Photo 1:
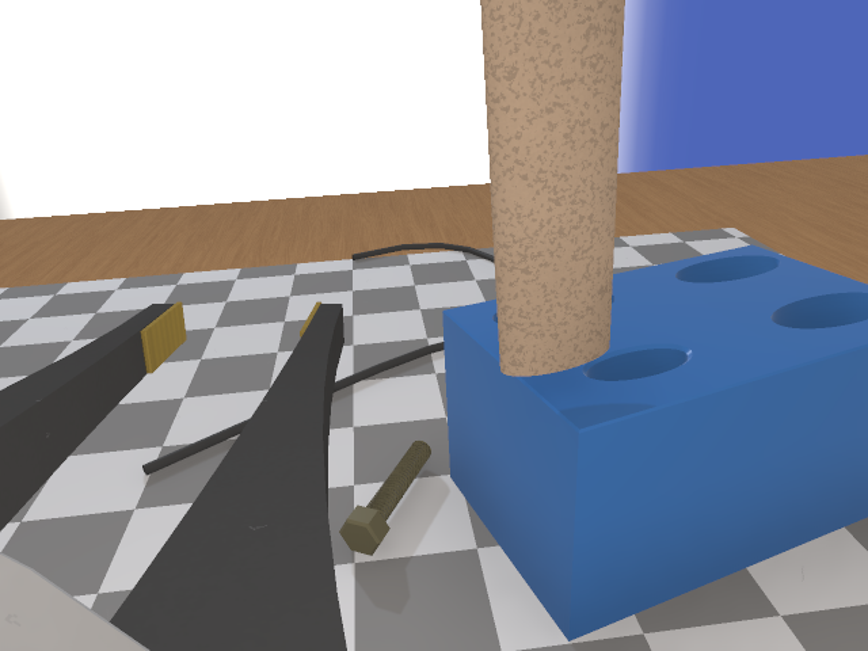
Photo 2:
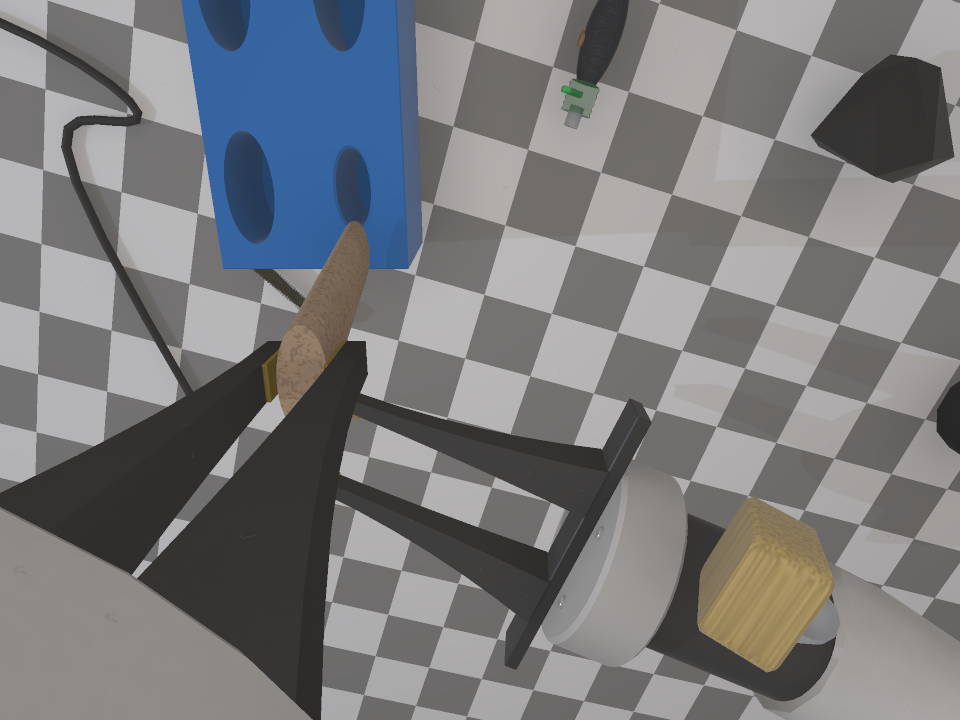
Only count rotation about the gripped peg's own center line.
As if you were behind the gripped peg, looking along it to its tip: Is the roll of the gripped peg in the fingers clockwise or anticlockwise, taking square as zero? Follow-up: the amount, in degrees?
clockwise, 5°
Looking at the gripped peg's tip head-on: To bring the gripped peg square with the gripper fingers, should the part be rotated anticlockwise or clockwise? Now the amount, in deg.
clockwise, 5°
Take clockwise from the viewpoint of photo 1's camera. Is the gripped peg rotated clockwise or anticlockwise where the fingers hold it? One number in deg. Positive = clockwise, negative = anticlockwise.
+5
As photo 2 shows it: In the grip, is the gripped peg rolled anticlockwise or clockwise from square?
clockwise
